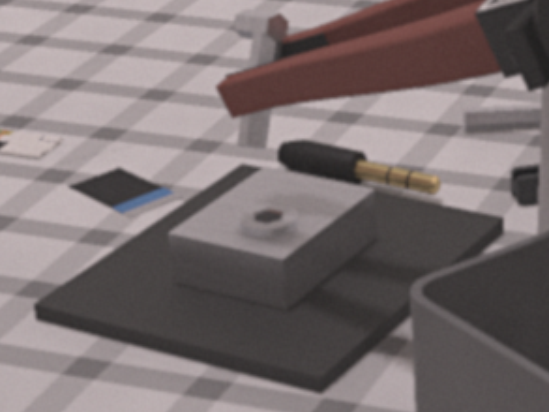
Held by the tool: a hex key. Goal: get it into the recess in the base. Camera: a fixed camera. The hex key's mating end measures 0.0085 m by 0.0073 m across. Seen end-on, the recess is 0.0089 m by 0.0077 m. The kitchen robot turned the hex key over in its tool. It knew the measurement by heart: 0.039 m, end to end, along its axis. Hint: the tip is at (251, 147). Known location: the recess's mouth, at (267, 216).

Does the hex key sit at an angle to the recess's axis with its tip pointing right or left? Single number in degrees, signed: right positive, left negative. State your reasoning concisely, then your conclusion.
Tip at (251, 147)
30 mm back along its center line: (266, 43)
If it were straight, that would be at (243, 48)
The difference has a component of 23.5 px right
At about 3.56 px/mm, that's 23.5 / 3.56 = 6.6 mm
Its top leans asin(6.6 / 30) = 13° that way, so its tip points left
Answer: -13
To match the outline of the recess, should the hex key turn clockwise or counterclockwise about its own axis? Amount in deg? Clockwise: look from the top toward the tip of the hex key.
Hard to tell from this view: probably between 13° counterclockwise and 43° counterclockwise. I'd look again from closer, or from another side.
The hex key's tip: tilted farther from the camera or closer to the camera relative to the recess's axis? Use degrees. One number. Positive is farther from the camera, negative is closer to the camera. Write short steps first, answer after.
If it were straight, the hex key would be seen about 67° from end-on
It's seen about 88° from end-on
Its top leans 88 - 67 = 21° farther from the camera, so its tip points closer to the camera
Answer: -21
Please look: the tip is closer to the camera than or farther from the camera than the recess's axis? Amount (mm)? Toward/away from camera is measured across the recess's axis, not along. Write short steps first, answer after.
Tip at (251, 147), recess at (267, 216)
Gap along the axis ≈ 21.3 mm
Pushed straight in, it lands at (256, 214)
Its miss has a component of 2.1 px farther from the camera
Scale that way ≈ 1.47 px/mm
Offset = 2.1 / 1.47 = 1.4 mm
Answer: 1.4 mm farther
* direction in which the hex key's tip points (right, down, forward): [-0.15, 0.98, 0.10]
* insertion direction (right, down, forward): [0.03, 0.88, 0.47]
